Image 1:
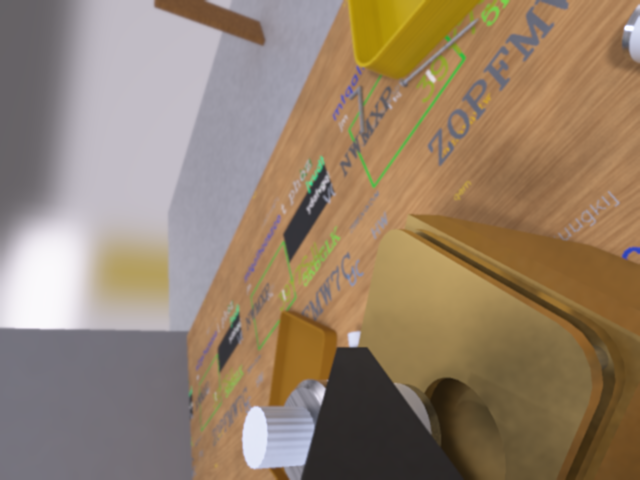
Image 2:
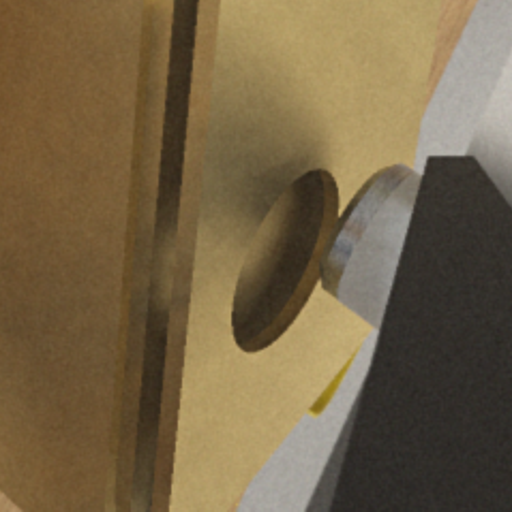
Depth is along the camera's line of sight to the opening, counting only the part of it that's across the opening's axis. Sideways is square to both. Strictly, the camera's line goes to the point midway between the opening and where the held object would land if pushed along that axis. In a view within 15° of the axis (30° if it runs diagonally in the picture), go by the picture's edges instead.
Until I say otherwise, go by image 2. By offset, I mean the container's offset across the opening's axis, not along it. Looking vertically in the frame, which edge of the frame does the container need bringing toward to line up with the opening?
The bottom edge

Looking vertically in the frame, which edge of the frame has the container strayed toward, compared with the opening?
The top edge

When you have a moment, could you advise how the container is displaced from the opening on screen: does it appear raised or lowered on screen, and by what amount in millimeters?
Raised, 10.1 mm

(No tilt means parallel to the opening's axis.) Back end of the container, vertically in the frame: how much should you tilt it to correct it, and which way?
12°, up

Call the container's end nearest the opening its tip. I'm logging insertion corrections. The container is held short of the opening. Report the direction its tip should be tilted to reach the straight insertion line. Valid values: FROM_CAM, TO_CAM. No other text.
FROM_CAM

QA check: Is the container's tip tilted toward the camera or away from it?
The tip is tilted 7° toward the camera.

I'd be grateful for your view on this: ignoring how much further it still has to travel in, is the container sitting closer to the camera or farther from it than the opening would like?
farther

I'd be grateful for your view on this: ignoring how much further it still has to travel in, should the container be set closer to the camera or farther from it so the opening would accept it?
closer

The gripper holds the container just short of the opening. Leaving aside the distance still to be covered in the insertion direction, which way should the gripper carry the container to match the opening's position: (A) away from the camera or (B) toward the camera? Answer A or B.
B
